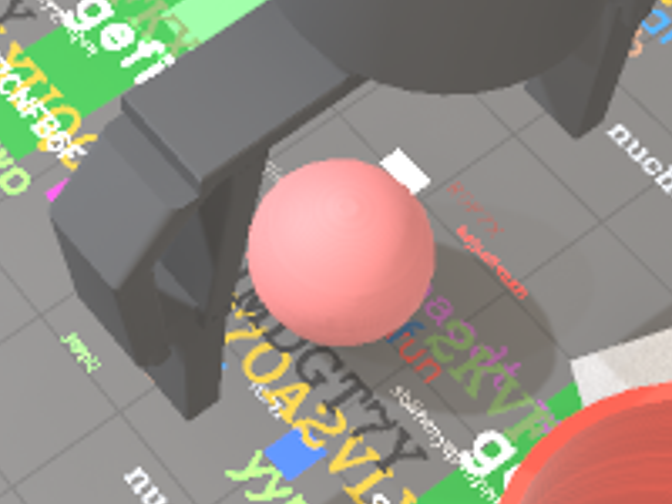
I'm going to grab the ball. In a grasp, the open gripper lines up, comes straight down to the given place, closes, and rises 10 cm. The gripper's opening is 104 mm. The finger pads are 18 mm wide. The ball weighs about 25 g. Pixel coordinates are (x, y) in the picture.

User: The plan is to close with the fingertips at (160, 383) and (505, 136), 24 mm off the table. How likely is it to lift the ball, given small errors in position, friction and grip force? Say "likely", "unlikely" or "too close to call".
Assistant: likely
